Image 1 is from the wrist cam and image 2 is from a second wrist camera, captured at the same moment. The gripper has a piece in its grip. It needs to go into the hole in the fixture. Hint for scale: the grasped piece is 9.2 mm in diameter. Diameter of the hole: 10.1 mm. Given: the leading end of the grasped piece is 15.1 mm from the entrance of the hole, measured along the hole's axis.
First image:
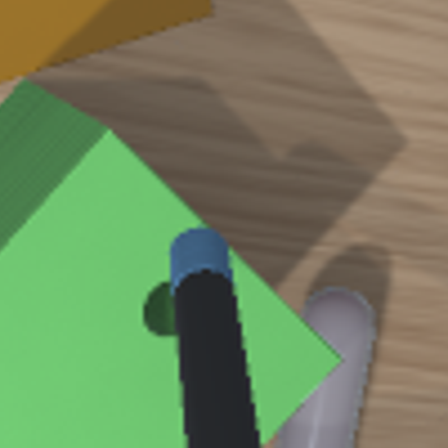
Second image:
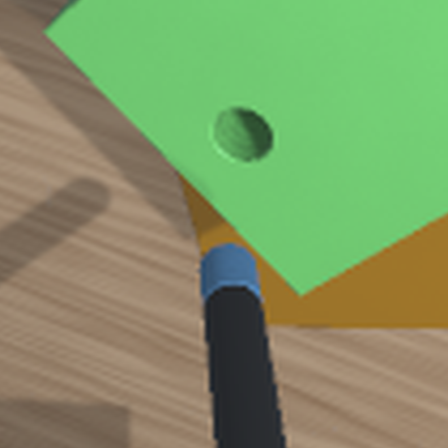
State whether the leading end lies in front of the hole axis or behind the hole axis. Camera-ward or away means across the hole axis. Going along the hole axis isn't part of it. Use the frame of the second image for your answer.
Behind

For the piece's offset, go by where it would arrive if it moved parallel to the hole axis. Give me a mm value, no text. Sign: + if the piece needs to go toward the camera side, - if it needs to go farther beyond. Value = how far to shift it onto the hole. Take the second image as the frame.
13.3

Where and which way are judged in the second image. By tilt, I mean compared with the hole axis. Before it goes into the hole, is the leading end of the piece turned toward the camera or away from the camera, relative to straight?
away

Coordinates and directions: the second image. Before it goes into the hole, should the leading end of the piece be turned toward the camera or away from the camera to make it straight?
toward
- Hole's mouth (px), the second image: (241, 135)
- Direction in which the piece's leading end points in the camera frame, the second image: [0.01, -0.53, 0.85]

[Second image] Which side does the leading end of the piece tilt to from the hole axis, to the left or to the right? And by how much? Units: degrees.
Left, 14°

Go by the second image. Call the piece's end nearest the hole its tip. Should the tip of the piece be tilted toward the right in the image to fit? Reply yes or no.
yes
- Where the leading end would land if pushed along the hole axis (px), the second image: (252, 212)
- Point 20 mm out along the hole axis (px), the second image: (205, 205)
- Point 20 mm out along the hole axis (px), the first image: (221, 349)

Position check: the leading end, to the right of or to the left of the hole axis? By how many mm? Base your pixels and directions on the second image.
Right, 7.4 mm

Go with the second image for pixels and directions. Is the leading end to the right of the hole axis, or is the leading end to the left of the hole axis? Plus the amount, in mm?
Right, 7.4 mm
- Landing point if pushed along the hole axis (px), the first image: (161, 224)
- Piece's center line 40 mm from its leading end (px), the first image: (216, 395)
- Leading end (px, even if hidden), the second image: (227, 266)
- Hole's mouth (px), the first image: (171, 309)
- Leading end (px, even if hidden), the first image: (198, 250)
